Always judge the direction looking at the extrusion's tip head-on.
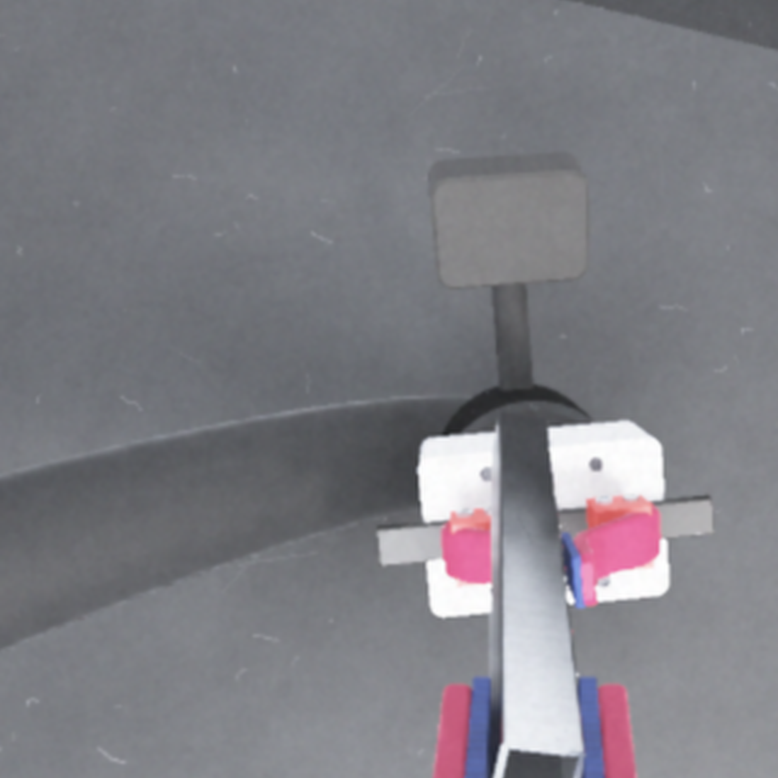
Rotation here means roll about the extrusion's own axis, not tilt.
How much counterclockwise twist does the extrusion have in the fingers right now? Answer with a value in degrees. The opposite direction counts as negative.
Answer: 11
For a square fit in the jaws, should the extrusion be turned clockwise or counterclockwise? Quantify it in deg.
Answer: clockwise, 11°
